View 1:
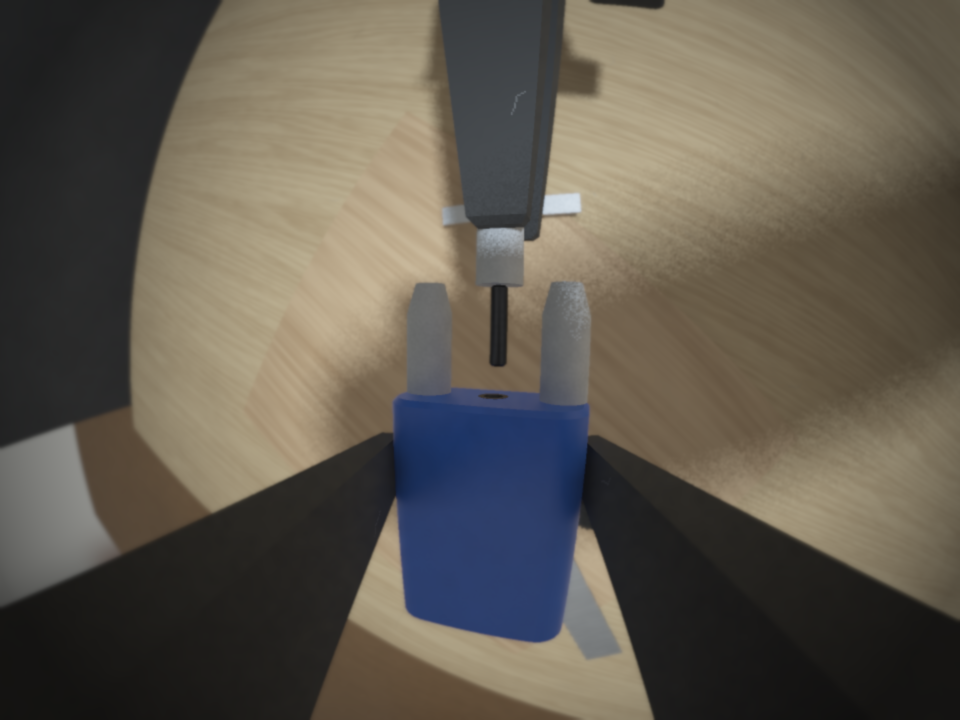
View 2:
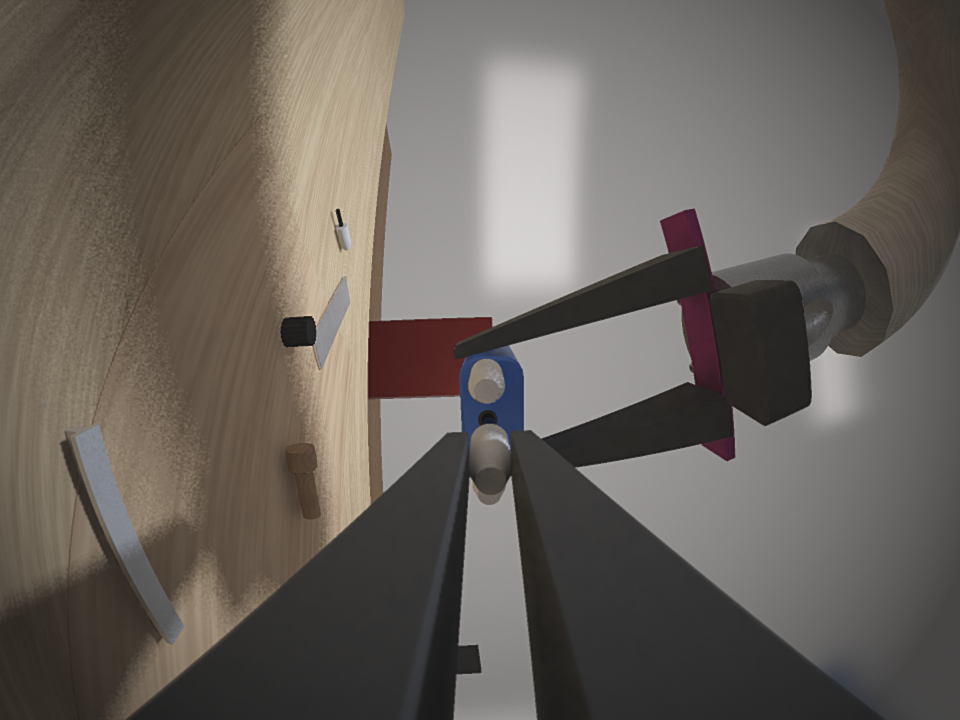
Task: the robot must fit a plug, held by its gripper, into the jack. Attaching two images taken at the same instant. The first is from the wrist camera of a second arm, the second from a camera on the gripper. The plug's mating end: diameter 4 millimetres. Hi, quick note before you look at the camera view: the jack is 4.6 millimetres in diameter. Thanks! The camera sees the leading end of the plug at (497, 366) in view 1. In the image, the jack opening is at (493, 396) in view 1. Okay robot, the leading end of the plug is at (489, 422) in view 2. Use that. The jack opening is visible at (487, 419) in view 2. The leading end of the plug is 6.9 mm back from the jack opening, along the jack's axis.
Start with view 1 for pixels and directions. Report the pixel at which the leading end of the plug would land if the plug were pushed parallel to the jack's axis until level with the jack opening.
(497, 396)
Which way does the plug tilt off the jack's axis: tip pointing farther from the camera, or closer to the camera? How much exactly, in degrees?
0°
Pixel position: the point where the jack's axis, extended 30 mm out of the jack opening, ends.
(496, 263)
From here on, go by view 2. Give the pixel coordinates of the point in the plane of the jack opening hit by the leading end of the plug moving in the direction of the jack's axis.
(489, 416)
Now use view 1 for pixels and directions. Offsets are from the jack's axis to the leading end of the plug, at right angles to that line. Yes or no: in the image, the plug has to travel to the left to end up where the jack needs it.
Yes
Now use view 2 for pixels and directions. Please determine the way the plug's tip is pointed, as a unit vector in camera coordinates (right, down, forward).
[0.02, -0.14, 0.99]
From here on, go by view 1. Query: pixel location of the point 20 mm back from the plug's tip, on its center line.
(499, 276)
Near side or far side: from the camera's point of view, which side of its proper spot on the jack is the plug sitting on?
Near side
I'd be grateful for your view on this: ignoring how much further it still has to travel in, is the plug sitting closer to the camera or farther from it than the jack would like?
closer
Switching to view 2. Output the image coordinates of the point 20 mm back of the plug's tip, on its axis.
(489, 444)
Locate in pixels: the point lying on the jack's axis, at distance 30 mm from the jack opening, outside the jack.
(488, 451)
